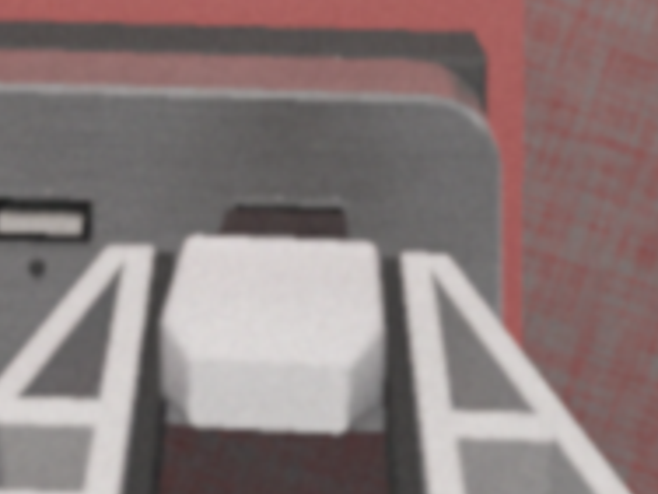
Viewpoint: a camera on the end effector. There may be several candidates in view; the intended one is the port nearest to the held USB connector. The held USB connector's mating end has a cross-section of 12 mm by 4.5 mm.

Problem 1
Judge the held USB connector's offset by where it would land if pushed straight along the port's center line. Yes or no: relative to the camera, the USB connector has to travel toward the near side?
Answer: No
